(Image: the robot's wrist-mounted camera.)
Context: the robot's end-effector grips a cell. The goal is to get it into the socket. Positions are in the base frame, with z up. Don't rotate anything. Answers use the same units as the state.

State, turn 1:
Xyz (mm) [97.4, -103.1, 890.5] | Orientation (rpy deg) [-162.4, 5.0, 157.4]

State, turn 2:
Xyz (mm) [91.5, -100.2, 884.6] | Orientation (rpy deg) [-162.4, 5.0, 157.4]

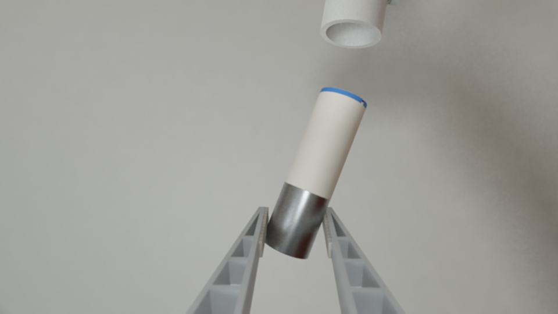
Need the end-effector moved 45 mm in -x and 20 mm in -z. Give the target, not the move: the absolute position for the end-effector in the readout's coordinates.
[46.5, -100.2, 864.6]
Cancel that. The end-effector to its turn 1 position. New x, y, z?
[97.4, -103.1, 890.5]
